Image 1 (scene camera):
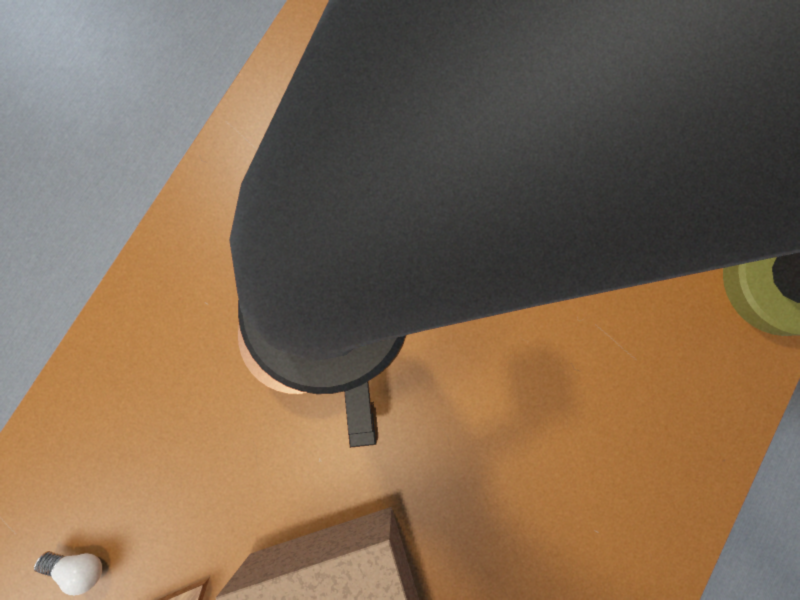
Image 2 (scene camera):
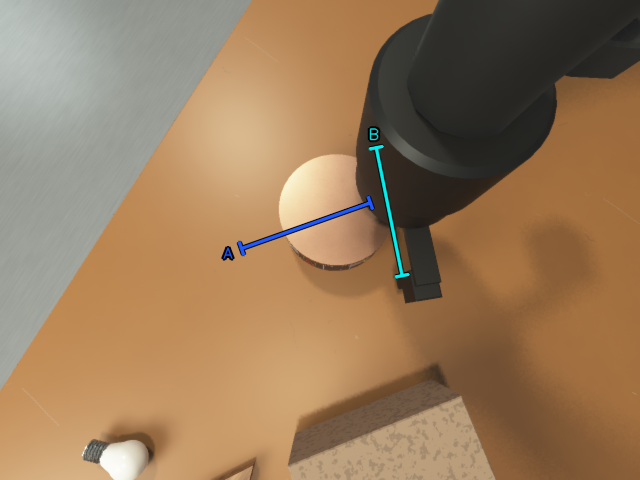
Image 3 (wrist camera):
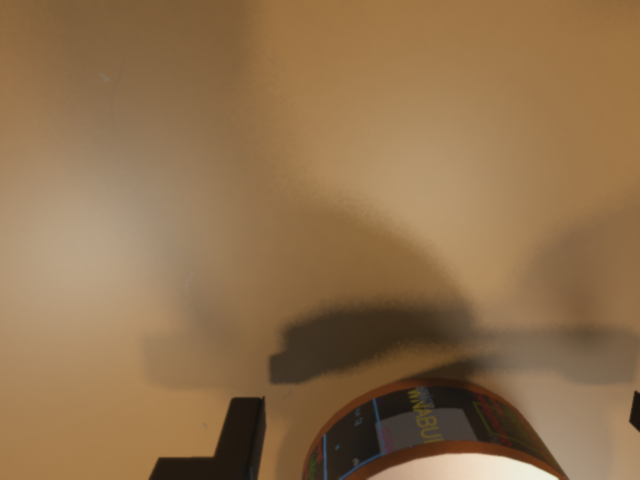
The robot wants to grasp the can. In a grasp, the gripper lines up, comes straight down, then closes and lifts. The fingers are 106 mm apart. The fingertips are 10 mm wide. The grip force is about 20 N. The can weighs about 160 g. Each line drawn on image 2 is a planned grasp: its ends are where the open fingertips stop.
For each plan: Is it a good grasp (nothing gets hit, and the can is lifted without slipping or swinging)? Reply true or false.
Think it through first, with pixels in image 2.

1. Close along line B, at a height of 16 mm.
Open fingertips: (376, 147) and (402, 275)
Way in: clear.
The fingers overlap it by 19 mm from their tips.
They only catch its edge, so the first finger pushes it aside.
Answer: false
